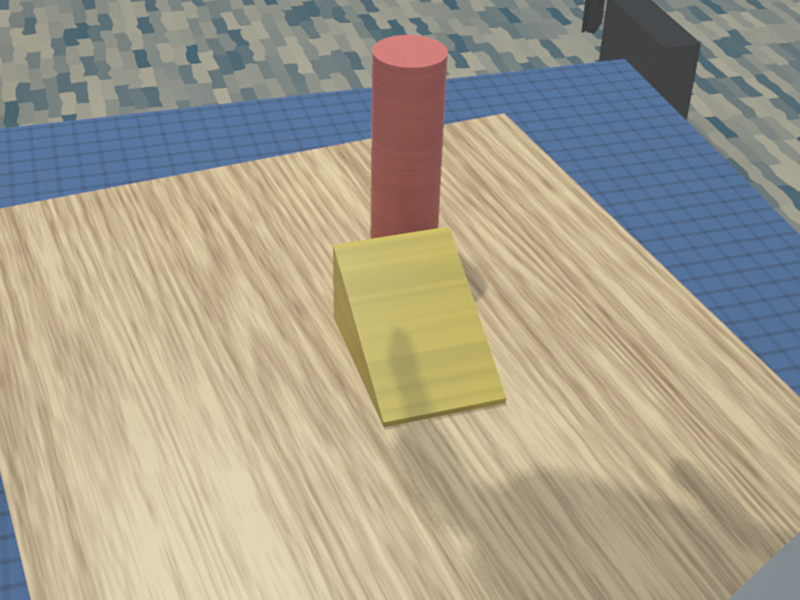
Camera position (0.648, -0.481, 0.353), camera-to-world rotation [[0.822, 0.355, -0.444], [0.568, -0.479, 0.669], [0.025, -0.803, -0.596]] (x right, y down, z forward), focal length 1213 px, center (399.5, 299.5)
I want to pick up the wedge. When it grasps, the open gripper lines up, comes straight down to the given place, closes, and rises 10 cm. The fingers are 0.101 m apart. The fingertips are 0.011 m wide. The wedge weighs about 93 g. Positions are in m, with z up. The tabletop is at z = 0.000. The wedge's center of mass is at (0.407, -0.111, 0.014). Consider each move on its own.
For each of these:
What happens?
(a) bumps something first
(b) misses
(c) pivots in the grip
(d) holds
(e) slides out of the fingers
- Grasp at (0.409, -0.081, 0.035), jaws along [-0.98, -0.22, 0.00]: e
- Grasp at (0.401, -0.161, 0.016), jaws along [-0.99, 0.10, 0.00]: b
